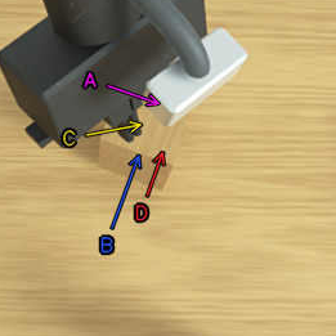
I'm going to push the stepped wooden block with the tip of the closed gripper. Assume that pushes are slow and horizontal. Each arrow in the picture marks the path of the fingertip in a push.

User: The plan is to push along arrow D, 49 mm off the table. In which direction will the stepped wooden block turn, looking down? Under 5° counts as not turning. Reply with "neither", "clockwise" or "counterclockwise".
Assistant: counterclockwise
